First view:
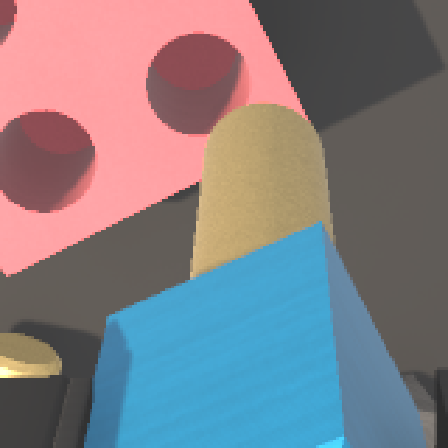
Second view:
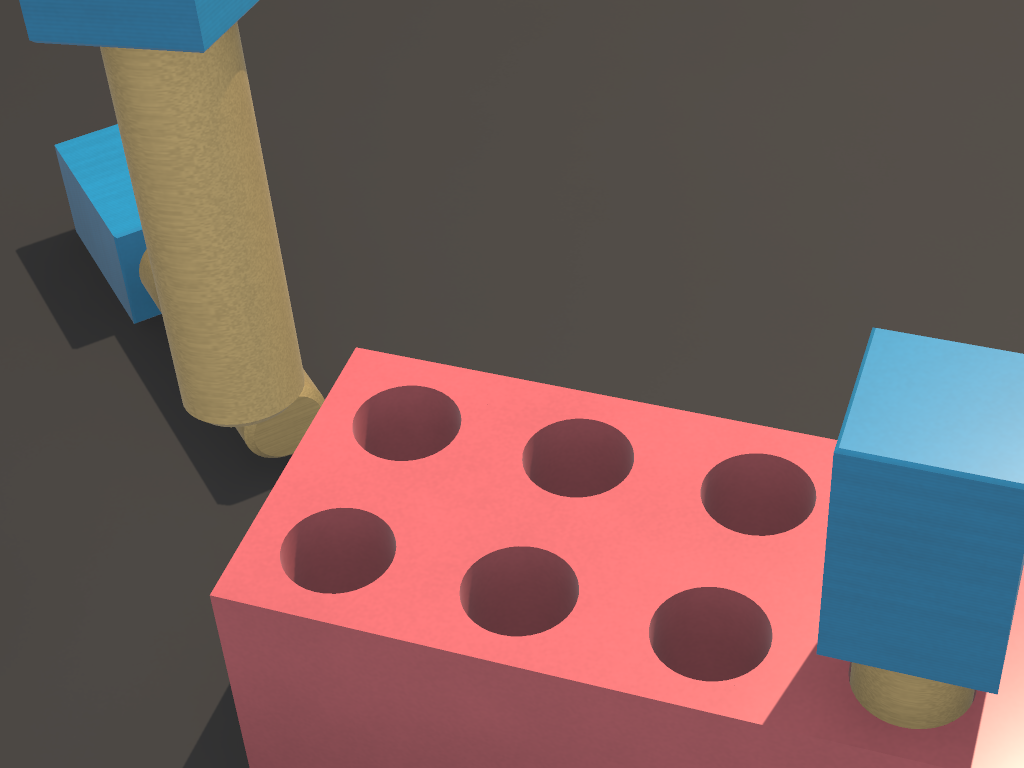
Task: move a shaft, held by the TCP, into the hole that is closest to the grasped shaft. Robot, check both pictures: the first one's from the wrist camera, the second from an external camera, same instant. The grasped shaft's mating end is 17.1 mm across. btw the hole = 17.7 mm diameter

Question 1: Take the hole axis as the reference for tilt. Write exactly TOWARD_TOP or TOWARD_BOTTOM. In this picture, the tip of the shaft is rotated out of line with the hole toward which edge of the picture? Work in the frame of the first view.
TOWARD_TOP
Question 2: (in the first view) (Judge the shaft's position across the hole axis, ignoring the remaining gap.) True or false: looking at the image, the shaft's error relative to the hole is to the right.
True
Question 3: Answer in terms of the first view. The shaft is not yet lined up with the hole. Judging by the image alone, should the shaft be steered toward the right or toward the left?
Toward the left
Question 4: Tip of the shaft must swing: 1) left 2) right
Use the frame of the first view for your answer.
1
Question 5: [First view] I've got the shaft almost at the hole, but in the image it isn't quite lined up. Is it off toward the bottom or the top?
bottom
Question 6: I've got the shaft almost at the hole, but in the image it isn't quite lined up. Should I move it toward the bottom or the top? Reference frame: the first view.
top
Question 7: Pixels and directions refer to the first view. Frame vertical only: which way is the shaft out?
Toward the bottom
